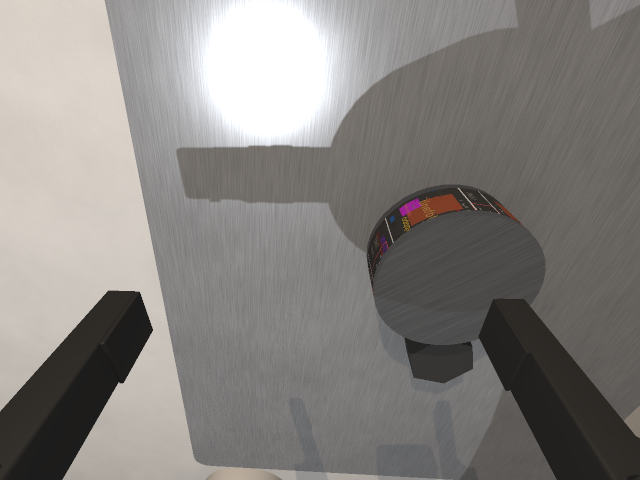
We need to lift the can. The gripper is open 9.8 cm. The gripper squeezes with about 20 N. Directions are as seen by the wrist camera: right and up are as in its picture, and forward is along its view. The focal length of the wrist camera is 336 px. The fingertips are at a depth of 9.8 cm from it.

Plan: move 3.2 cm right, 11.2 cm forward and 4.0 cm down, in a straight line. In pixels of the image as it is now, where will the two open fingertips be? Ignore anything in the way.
(291, 336) and (448, 340)

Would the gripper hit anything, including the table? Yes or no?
Yes

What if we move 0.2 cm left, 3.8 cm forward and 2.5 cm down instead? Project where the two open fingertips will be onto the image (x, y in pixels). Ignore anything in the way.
(190, 352) and (433, 357)

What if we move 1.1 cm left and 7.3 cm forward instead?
(199, 280) and (392, 284)

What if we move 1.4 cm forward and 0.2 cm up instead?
(168, 295) and (464, 302)

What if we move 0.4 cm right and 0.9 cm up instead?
(162, 281) and (499, 288)

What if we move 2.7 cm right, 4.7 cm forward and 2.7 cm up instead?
(265, 226) and (493, 230)
